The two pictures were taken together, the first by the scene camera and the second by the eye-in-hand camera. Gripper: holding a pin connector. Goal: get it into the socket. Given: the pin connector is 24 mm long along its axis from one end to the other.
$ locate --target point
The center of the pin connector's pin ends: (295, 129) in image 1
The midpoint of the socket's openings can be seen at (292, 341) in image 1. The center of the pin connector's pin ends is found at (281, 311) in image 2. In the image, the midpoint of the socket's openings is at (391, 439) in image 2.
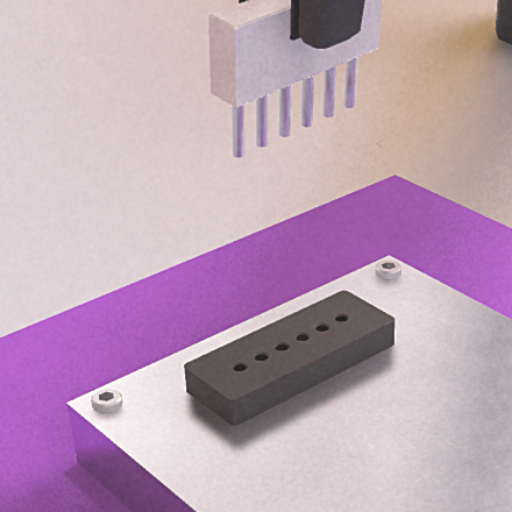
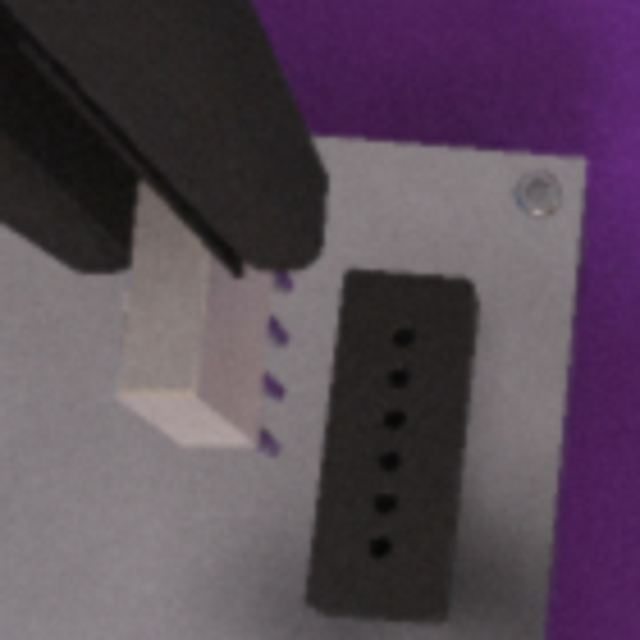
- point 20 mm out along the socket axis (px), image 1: (288, 249)
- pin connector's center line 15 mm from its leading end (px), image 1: (298, 45)
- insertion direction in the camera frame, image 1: [0.02, 0.80, 0.60]
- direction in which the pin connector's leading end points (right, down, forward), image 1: [-0.03, 0.73, 0.68]
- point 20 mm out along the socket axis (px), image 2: (362, 390)
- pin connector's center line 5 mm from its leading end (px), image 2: (261, 289)
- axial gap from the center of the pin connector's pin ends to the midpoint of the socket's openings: 44.2 mm
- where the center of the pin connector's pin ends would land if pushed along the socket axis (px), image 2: (364, 437)
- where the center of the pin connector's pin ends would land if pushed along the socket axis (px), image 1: (302, 348)
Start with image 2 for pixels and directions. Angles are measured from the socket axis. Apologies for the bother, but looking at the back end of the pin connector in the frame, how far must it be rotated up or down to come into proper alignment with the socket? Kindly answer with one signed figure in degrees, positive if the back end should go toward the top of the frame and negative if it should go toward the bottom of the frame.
-2°
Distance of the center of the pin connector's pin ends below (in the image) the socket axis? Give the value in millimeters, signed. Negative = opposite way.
-0.2
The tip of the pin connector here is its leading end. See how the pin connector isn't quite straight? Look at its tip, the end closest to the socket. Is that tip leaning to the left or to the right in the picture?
Right
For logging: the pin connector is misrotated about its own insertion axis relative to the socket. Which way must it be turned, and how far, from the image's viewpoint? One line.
clockwise 3 degrees
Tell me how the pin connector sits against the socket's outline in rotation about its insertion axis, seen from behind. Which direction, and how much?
Counterclockwise, 3 degrees
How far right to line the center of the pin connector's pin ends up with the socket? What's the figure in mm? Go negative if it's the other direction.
3.1
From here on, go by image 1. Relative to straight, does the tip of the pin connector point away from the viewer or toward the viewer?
away
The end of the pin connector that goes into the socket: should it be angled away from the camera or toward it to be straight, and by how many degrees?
Toward the camera, 6°
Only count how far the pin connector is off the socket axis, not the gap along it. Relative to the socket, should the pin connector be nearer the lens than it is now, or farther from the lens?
Farther
